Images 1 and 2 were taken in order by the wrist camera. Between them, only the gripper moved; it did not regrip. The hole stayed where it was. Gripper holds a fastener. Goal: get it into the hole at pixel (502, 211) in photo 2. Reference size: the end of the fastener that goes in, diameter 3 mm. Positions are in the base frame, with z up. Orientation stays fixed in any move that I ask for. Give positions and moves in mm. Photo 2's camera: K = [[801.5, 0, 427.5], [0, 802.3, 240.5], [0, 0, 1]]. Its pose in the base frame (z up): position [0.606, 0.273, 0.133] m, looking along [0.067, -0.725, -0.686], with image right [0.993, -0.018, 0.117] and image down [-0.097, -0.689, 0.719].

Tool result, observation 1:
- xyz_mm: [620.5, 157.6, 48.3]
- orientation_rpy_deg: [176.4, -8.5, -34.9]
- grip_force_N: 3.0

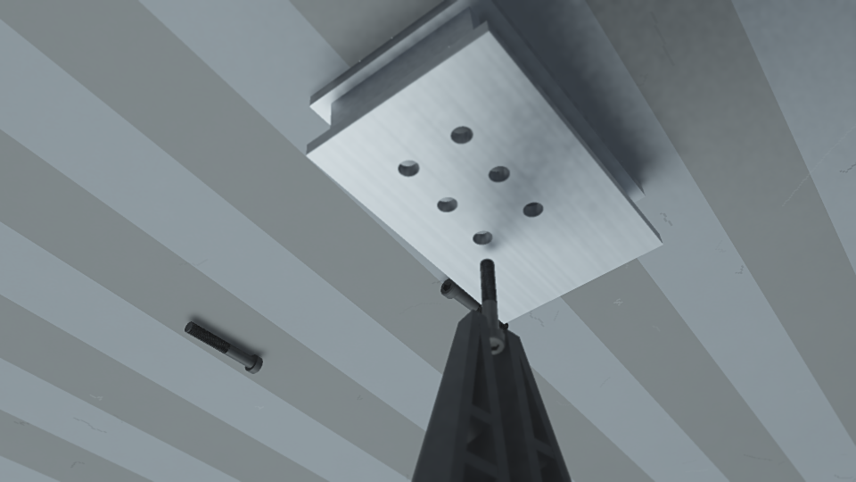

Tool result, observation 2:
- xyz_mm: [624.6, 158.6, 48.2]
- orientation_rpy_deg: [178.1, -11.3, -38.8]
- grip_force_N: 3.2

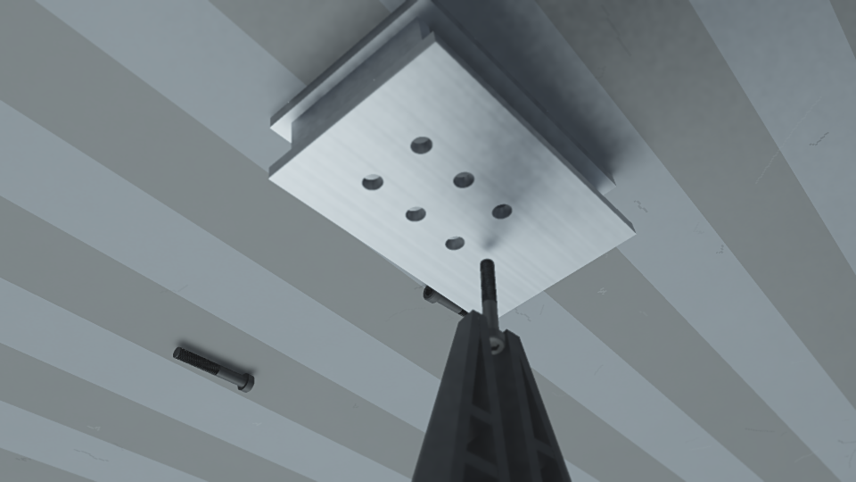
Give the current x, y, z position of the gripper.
[624.6, 158.6, 48.2]
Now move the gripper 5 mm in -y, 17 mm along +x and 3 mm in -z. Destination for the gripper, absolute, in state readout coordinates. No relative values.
[641.6, 153.6, 45.2]
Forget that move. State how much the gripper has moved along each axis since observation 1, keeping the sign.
[4.1, 1.0, -0.1]
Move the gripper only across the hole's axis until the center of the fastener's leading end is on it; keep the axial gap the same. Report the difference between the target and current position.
[3.1, 10.5, 0.0]
